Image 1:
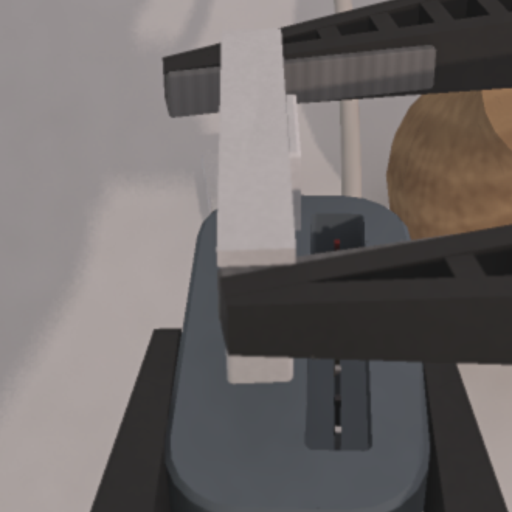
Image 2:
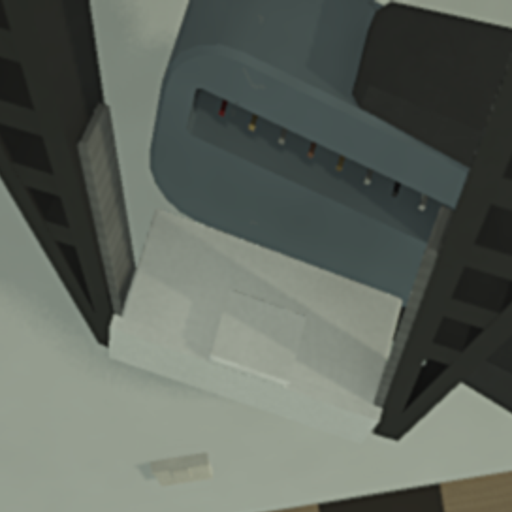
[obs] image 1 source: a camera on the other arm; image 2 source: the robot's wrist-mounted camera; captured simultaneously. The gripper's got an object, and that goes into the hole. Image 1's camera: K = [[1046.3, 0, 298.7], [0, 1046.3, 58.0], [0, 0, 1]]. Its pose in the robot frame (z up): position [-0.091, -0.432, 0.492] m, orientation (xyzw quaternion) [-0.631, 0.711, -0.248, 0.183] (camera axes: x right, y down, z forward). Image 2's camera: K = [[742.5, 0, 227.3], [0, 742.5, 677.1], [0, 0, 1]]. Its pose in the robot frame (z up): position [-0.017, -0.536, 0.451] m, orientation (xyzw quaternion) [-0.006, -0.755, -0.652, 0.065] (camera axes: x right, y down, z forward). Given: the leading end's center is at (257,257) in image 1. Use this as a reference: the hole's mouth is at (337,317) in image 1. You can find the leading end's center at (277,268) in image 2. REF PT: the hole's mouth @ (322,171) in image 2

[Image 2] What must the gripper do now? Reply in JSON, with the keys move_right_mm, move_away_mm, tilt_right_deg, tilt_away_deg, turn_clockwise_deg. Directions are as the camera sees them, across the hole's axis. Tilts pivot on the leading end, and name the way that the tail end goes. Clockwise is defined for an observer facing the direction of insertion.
{"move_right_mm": 2.3, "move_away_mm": -9.3, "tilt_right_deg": 0, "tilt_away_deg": 0, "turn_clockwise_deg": 4}
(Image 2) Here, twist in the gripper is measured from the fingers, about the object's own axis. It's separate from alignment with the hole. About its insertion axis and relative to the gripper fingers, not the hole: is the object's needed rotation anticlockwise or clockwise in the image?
anticlockwise
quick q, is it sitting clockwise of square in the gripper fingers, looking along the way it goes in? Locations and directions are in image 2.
yes
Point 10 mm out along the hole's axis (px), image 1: (339,256)
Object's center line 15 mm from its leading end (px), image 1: (254,156)
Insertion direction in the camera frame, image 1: [0.00, 0.84, 0.55]
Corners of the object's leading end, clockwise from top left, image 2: (155,205), (403,297), (386,325), (152,239)
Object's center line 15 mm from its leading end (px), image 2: (250,360)
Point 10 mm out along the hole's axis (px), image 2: (304,235)
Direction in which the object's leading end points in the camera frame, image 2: [0.26, -0.95, 0.16]
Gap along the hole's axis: 9 mm
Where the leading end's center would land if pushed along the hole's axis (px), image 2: (291,218)
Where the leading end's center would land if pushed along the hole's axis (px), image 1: (258,308)
